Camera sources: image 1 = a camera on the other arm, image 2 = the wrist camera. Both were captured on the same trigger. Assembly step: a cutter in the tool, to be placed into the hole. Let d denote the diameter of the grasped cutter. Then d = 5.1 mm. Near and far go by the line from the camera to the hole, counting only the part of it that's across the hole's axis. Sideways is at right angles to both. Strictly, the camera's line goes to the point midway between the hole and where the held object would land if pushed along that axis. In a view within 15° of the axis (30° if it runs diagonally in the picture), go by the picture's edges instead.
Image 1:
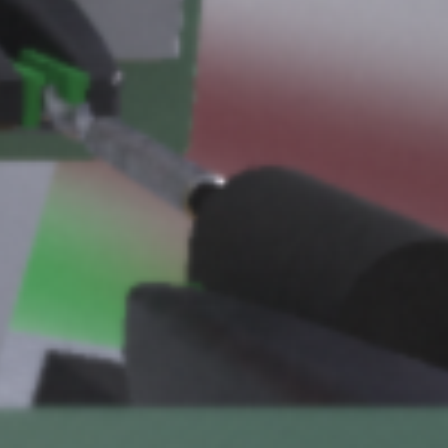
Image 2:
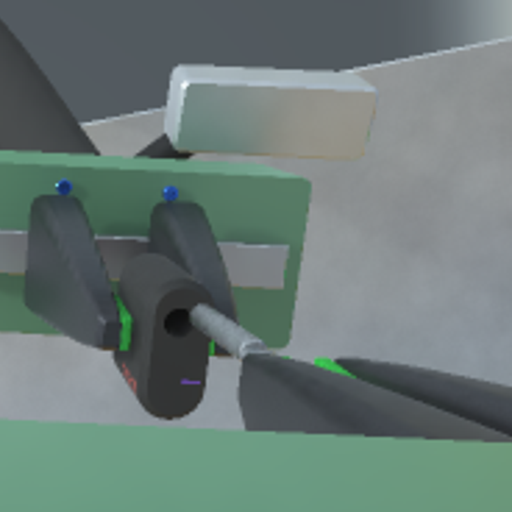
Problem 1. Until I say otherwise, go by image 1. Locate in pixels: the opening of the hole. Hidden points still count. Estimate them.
(257, 255)
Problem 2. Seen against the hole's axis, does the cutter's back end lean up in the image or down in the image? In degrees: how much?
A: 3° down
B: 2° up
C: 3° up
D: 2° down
B
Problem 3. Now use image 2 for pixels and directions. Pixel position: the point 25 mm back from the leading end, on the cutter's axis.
(243, 345)
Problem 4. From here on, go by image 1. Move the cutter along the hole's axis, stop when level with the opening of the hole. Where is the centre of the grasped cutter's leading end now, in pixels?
(241, 218)
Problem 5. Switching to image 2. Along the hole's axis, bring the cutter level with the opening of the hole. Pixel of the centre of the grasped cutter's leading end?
(190, 306)
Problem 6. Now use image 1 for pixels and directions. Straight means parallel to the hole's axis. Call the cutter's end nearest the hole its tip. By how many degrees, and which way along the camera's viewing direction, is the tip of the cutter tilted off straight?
2° away from the camera
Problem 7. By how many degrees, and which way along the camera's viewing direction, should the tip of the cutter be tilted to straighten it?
2° toward the camera
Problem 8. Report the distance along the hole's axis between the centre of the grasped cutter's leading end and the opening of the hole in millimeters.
8.3 mm
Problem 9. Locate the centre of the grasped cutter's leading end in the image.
(206, 199)
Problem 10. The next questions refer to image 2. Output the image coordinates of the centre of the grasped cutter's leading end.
(201, 315)
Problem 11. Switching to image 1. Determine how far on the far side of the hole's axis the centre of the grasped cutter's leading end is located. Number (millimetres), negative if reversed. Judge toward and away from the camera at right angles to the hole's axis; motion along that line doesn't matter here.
-3.7
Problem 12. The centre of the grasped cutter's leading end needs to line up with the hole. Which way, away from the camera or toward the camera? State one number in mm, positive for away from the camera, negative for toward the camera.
3.7
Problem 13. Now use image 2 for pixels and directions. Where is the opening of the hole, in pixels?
(179, 323)
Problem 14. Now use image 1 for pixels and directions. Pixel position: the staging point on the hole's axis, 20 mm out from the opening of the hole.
(179, 210)
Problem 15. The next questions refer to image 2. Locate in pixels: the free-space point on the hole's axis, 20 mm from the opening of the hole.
(206, 349)
